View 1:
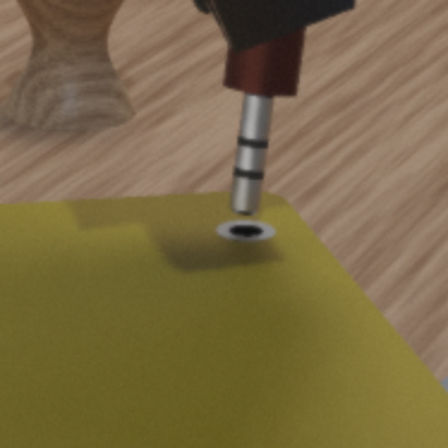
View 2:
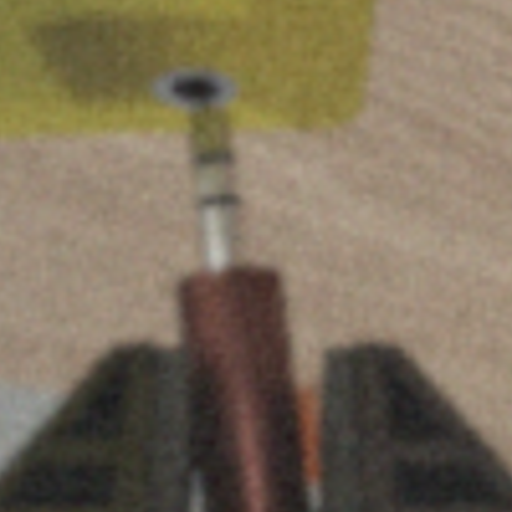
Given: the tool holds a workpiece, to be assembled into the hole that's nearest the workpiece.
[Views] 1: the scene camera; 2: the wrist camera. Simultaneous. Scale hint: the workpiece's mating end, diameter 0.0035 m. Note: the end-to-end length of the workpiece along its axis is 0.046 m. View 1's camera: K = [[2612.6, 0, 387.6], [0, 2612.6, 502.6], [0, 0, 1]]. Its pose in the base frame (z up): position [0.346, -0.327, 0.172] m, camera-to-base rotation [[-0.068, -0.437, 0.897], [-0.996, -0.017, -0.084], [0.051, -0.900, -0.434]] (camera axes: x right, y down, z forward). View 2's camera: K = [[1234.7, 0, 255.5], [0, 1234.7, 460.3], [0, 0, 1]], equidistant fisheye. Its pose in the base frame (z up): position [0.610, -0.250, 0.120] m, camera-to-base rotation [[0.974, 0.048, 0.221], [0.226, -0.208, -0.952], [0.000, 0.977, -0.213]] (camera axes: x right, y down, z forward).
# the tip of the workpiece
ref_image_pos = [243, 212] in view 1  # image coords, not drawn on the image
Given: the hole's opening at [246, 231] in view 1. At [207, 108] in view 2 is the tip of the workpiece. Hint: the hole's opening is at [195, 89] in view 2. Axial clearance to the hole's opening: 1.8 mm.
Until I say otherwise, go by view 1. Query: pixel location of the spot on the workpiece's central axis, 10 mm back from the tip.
[255, 125]

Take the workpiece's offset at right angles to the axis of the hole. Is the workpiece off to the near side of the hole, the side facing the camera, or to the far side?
far

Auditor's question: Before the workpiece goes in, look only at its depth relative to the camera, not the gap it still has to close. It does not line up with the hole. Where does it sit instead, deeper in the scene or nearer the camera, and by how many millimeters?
Deeper in the scene, 0.9 mm

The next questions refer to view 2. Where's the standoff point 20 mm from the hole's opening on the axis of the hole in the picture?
[190, 326]

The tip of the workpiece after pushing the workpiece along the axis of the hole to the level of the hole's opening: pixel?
[207, 88]

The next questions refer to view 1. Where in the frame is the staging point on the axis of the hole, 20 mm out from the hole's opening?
[251, 58]

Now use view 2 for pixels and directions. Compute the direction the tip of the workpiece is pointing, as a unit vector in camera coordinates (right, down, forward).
[-0.12, -0.99, 0.07]

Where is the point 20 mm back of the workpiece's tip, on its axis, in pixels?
[237, 356]

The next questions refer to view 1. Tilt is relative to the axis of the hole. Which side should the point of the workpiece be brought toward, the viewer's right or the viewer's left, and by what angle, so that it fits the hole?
The viewer's right, 6°

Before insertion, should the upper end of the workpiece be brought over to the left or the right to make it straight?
left

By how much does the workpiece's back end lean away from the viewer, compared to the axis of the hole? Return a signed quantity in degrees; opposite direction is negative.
9

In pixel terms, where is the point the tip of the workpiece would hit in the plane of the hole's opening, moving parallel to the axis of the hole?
[242, 228]
